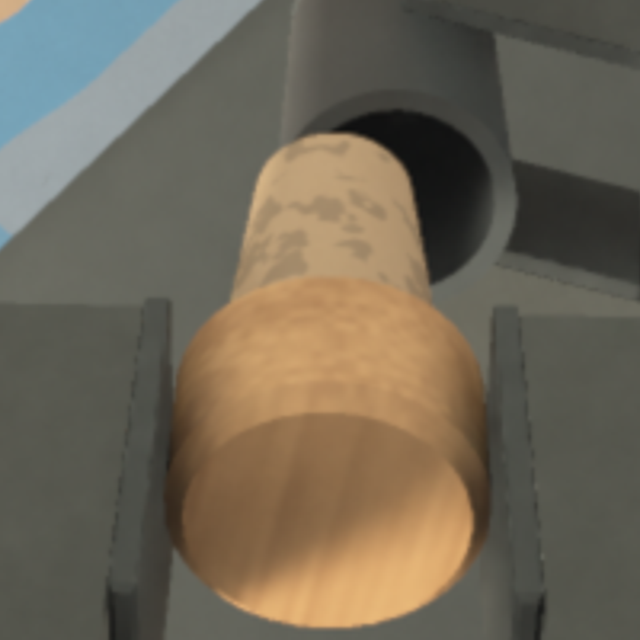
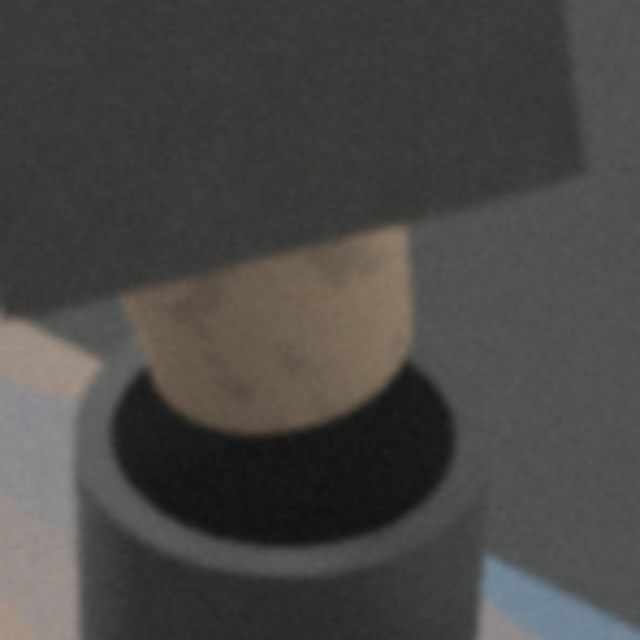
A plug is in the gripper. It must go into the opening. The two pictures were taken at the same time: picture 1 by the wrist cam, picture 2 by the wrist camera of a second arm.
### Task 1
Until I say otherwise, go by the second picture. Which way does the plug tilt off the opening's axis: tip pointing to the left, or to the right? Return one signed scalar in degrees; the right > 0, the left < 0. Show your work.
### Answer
Tip at (281,340)
10 mm back along its center line: (227,106)
If it were straight, that would be at (286,95)
The difference has a component of 58.8 px to the left
At about 31.49 px/mm, that's 58.8 / 31.49 = 1.9 mm
Its tail end leans asin(1.9 / 10) = 11° that way, so its tip points to the right
Final answer: 11
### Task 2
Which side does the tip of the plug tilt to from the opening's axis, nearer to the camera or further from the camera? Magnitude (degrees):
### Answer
Further, 3 deg
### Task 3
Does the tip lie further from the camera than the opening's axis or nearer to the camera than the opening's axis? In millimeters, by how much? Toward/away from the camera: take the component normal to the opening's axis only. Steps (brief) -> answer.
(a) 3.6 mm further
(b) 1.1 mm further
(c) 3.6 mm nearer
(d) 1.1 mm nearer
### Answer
The second picture: tip at (281,340), opening at (283,431)
The first picture: tip at (333,198), opening at (395,201)
Let g be the gap along the axis, d the offset away from the second picture's camera, and s the offset to the right in the second picture
s ≈ -0.1 mm
In the second picture it looks 3.0 mm out along the axis: 0.76 g + 0.65 d = 3.0
In the first picture it looks -3.5 mm across the axis (right is positive): -0.97 d + 0.24 s = -3.5
Solving: g = 0.9 mm, d = 3.6 mm
Final answer: a
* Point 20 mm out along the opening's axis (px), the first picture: (398,374)
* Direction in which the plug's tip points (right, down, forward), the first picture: [0.02, -0.49, 0.87]
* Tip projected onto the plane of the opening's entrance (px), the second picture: (280,362)
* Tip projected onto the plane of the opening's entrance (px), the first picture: (333,191)
